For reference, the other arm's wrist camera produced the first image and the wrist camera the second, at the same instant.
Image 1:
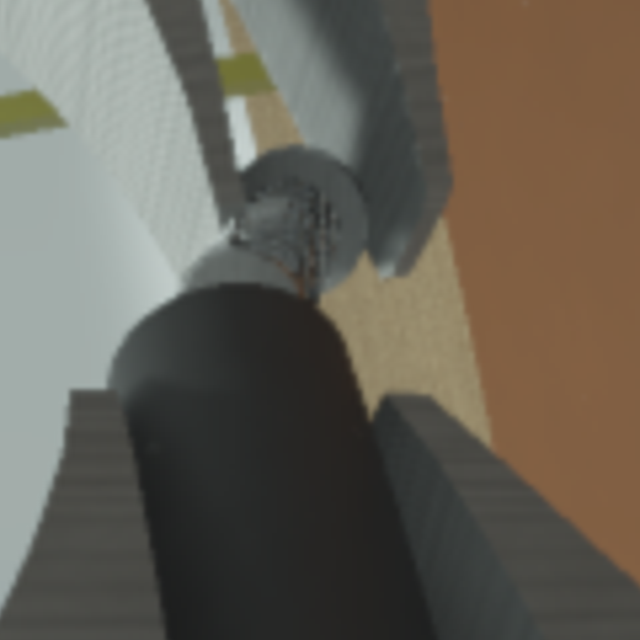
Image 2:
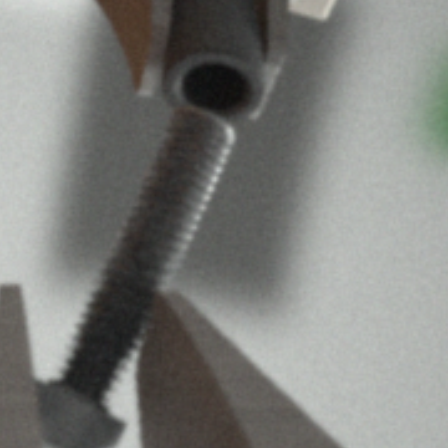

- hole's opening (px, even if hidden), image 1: [229, 382]
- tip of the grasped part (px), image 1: [240, 315]
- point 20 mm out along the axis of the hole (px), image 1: [189, 198]
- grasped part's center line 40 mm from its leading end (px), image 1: [297, 216]
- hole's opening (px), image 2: [214, 90]
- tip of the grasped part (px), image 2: [203, 124]
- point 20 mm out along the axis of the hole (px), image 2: [216, 221]
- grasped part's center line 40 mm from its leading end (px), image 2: [56, 440]
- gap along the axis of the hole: 6.3 mm
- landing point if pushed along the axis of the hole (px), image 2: [202, 88]
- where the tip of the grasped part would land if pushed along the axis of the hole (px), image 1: [256, 382]

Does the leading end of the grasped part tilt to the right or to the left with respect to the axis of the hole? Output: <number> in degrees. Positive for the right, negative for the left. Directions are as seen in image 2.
21

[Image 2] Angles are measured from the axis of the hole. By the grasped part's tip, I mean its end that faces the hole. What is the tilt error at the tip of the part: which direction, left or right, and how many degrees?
Right, 21°

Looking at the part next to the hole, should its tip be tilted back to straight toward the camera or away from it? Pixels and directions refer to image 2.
Its tip should be tilted back away from the camera.

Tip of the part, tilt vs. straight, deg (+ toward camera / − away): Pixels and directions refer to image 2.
16°
